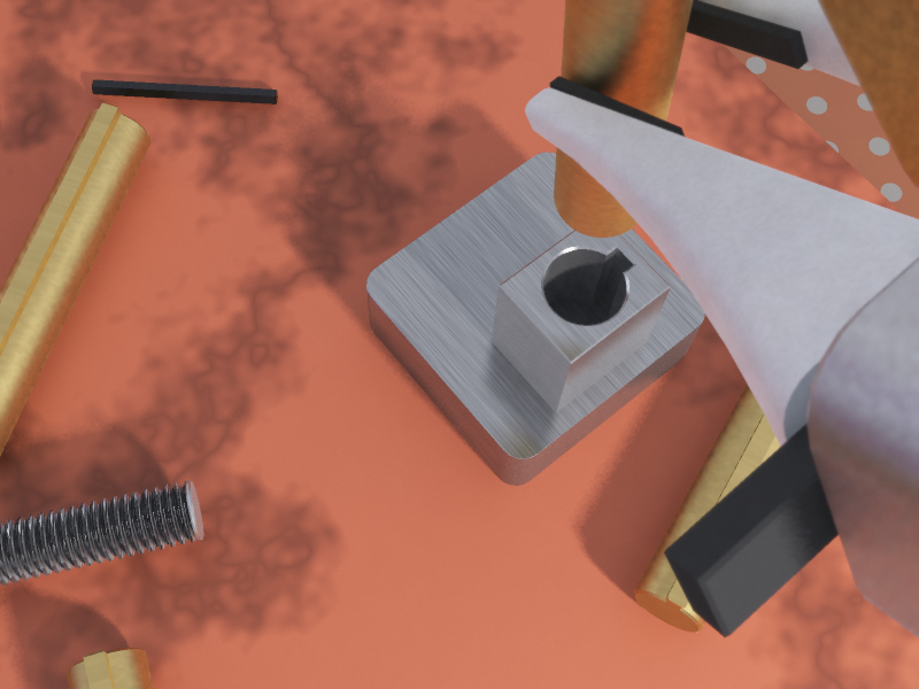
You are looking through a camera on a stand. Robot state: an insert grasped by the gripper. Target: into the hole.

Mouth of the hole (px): [585, 285]
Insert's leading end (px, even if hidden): [601, 195]
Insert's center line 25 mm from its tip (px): [610, 131]
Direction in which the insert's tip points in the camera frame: [0.04, 0.35, 0.94]
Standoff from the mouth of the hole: 48.2 mm
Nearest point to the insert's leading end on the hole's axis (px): [615, 180]
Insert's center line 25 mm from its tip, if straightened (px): [620, 126]
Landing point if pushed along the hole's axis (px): [573, 298]
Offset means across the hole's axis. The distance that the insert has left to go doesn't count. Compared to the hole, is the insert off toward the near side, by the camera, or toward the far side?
Toward the near side, 4.2 mm.
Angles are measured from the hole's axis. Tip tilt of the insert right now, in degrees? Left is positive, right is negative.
-3°
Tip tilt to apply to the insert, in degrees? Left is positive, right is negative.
+3°
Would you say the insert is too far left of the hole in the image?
Yes
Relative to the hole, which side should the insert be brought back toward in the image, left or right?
Right
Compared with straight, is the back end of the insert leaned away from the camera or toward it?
Toward the camera
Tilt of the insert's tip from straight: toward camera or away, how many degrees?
Away, 4°
